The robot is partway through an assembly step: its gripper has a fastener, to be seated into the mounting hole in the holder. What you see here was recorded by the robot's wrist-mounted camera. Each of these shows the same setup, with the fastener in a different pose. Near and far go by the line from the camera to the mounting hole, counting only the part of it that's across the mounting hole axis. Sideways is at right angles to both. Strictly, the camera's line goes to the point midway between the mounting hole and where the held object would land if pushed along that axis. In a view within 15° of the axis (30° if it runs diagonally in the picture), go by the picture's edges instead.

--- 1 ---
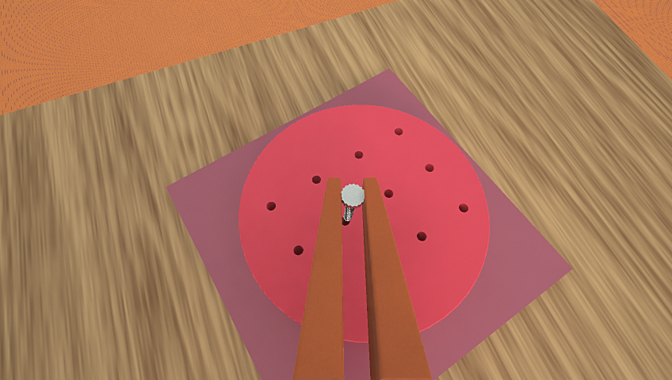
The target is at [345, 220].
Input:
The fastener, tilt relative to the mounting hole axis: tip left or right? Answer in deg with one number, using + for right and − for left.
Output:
-3
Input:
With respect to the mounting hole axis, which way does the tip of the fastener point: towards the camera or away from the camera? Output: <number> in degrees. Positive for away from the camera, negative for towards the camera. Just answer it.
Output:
-1
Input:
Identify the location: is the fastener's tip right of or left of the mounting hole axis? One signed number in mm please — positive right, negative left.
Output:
1.1
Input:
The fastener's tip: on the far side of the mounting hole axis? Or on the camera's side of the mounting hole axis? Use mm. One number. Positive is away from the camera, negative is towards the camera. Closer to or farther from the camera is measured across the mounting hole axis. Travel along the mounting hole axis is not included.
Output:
-0.3
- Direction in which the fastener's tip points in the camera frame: [-0.05, 0.39, 0.92]
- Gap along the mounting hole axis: 6.9 mm

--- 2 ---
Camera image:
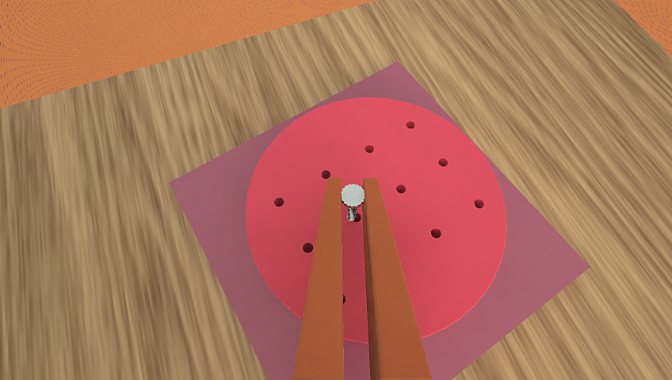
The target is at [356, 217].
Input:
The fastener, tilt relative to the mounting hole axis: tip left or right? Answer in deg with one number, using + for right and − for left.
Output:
1
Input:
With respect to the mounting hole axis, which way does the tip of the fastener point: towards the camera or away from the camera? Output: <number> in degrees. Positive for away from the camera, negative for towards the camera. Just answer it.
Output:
0
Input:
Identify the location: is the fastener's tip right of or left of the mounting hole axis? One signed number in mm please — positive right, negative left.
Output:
-2.2
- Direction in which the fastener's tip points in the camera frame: [0.02, 0.39, 0.92]
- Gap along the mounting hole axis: 0.2 mm

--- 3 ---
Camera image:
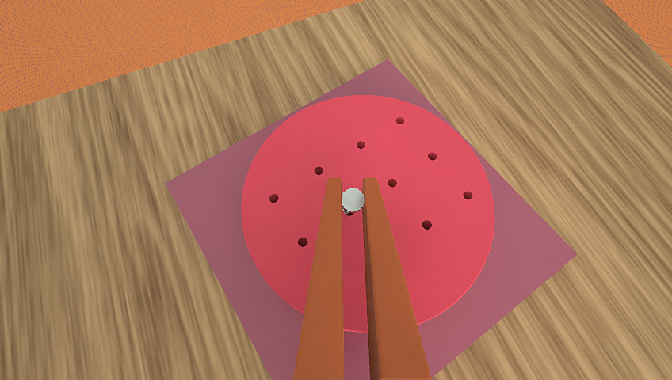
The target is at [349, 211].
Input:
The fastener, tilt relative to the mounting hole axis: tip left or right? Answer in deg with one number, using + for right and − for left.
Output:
-4
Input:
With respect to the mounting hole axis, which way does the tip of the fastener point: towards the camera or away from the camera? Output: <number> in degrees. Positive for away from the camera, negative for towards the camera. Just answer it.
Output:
11
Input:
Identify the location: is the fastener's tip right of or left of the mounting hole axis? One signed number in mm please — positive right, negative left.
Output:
-1.2
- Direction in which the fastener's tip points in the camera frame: [-0.06, 0.20, 0.98]
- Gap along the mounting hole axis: 2.5 mm

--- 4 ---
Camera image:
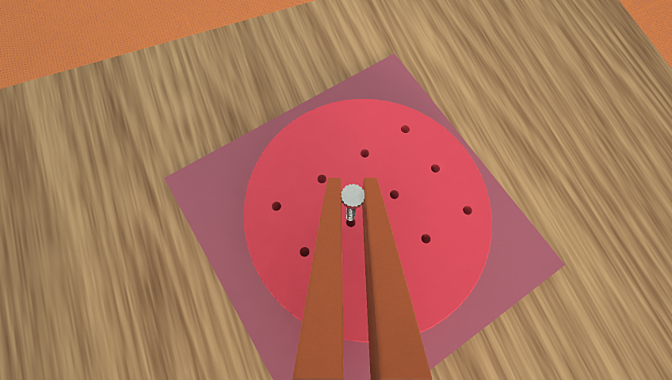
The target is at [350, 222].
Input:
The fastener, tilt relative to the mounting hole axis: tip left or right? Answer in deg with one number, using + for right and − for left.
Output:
2
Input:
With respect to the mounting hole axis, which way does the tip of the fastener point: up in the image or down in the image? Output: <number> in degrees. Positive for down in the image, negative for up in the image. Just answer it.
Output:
6
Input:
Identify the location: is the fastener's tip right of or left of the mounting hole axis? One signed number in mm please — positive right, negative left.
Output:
-0.8
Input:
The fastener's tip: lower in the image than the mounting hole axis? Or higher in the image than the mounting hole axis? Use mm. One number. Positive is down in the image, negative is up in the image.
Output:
-1.0
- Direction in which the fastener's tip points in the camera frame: [0.00, 0.39, 0.92]
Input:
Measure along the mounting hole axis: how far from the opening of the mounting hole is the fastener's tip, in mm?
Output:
Hard to tell when looking along the axis: roughly 0 to 16 mm. A look from the side would settle it.

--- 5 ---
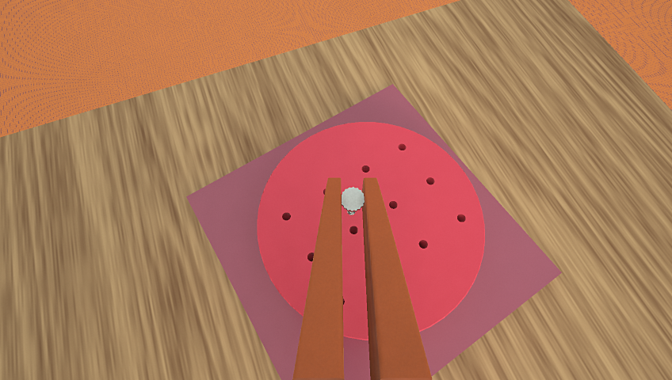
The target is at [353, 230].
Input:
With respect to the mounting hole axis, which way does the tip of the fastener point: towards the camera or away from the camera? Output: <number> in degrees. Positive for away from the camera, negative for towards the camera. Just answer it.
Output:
9
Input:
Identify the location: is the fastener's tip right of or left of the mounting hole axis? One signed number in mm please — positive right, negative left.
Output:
-2.6
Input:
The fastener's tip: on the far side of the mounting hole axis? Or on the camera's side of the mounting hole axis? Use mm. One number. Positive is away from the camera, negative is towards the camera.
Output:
2.0
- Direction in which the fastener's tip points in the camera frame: [0.02, 0.24, 0.97]
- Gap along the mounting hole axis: 23.8 mm

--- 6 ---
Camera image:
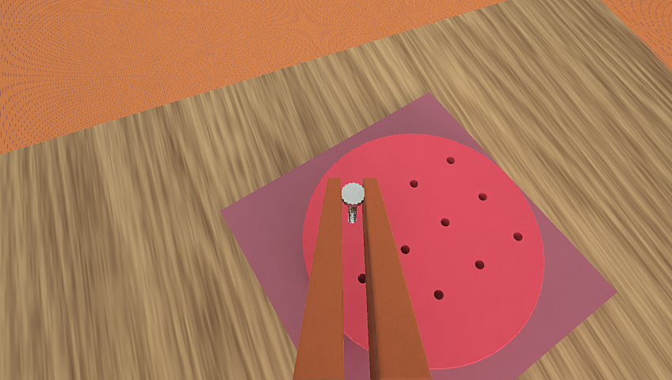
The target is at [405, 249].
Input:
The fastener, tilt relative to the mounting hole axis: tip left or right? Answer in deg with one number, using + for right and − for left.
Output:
3
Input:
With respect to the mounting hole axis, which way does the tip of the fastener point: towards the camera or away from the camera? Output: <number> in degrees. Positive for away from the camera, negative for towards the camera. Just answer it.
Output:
-3
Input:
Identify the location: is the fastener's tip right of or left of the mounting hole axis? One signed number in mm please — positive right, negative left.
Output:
-28.8
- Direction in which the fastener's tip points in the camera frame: [0.03, 0.45, 0.89]
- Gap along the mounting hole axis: 19.8 mm

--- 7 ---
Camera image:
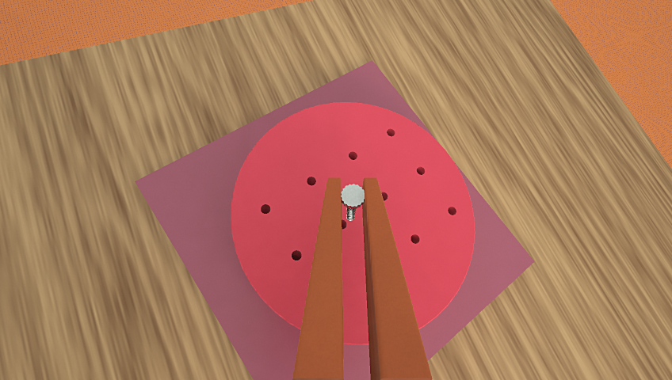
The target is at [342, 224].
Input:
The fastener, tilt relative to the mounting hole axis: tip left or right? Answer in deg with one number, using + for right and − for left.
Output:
9
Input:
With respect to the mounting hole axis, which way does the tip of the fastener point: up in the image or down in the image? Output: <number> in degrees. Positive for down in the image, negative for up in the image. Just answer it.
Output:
4
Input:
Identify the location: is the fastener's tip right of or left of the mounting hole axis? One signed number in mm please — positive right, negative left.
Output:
2.5
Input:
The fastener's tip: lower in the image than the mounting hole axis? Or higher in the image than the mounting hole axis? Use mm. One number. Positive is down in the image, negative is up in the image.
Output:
-2.0
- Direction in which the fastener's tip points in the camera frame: [0.00, 0.39, 0.92]
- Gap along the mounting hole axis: 7.4 mm

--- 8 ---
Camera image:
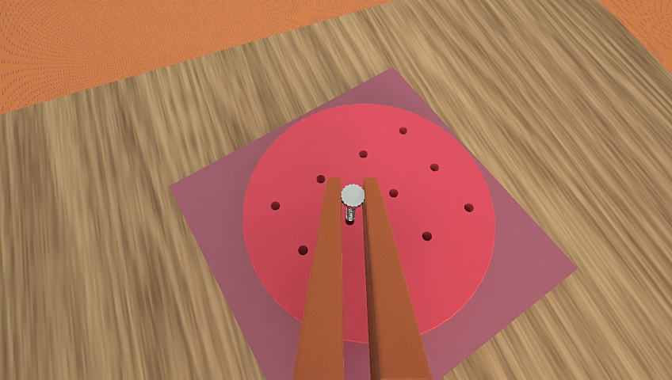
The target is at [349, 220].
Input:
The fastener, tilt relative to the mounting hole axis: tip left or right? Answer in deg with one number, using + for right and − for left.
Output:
0
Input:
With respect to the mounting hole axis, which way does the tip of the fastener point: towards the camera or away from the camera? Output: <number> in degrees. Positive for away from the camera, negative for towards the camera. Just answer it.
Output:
0
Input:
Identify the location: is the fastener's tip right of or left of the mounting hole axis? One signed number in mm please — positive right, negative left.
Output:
0.0
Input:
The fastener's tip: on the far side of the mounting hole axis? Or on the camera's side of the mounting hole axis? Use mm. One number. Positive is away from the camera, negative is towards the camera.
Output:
0.0
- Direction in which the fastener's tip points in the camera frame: [0.00, 0.39, 0.92]
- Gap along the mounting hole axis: 5.8 mm
